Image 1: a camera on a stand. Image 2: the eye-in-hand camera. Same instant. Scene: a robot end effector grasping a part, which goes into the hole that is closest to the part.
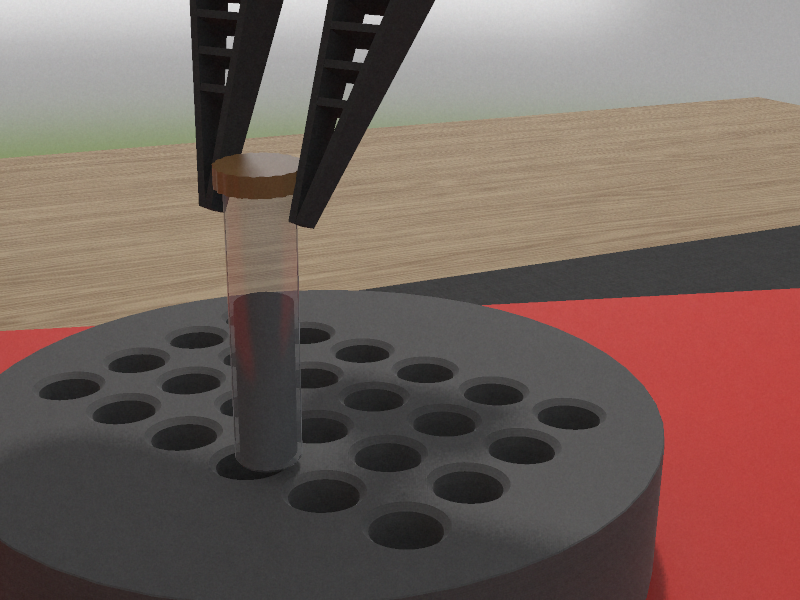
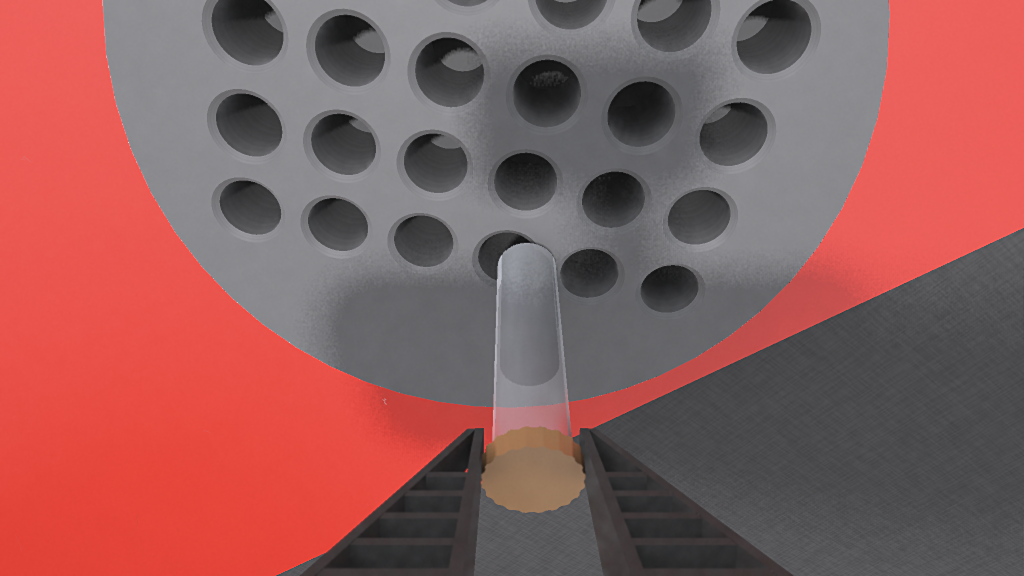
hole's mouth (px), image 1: (250, 460)
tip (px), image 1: (269, 456)
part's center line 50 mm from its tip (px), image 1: (262, 274)
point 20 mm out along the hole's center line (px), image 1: (247, 389)
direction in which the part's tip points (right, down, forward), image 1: [-0.02, 0.92, 0.38]
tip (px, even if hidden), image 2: (526, 265)
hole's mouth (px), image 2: (507, 261)
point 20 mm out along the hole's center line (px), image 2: (504, 299)
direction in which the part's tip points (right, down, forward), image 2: [0.00, -0.60, 0.80]
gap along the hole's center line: 2.4 mm
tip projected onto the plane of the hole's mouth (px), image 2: (526, 261)
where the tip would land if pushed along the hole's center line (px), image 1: (269, 465)
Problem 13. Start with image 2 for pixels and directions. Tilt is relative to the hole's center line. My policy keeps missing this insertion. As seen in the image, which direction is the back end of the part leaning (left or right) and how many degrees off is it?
Right, 2 degrees
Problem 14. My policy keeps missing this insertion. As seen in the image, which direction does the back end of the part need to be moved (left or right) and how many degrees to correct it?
Left, 2 degrees
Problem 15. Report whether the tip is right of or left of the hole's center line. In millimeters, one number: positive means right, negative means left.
+5.8
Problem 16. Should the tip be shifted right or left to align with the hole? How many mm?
left, 5.8 mm
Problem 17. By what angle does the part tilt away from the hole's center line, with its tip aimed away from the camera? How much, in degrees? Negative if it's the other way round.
-2
